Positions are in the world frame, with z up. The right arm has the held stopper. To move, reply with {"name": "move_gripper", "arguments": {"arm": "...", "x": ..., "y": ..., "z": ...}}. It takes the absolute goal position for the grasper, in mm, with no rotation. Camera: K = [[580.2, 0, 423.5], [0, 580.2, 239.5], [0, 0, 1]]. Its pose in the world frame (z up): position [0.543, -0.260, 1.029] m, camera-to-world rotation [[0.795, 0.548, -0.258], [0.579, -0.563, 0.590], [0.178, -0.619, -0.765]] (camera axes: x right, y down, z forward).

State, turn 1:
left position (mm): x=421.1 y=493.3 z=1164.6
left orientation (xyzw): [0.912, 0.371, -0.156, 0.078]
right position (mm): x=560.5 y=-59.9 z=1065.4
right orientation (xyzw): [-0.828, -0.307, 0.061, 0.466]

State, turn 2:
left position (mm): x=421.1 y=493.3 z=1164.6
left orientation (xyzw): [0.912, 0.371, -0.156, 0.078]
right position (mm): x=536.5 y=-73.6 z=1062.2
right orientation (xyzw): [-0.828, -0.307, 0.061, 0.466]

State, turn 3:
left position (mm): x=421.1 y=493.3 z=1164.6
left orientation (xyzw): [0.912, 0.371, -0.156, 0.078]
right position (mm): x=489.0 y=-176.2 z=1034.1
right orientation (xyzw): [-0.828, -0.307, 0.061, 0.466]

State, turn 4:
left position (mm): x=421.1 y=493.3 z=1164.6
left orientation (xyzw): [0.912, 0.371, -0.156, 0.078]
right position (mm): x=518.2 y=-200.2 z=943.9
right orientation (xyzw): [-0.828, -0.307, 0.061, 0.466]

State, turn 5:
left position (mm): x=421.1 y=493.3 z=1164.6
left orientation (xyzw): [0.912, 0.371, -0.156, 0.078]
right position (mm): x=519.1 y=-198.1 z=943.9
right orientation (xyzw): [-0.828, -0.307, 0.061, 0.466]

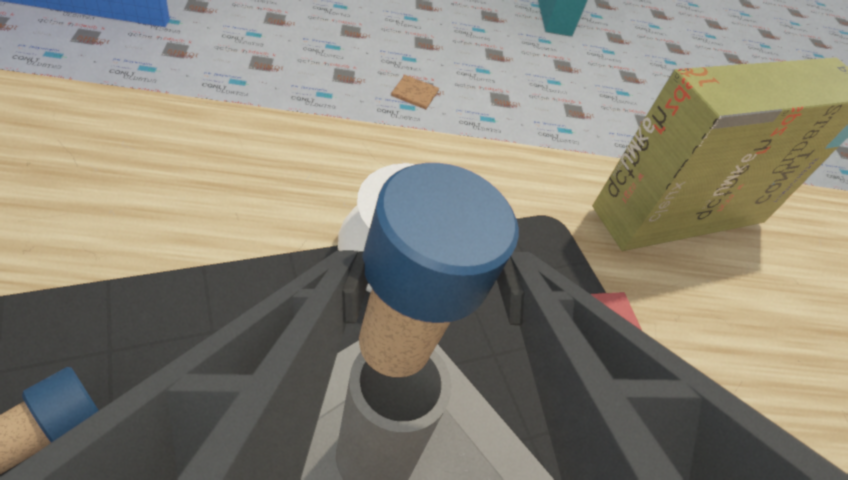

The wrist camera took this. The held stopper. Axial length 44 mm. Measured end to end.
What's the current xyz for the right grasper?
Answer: x=519.1 y=-198.1 z=943.9
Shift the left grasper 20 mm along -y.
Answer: {"name": "move_gripper", "arguments": {"arm": "left", "x": 421.1, "y": 473.3, "z": 1164.6}}
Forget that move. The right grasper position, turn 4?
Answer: x=518.2 y=-200.2 z=943.9
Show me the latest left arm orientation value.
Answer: [0.912, 0.371, -0.156, 0.078]
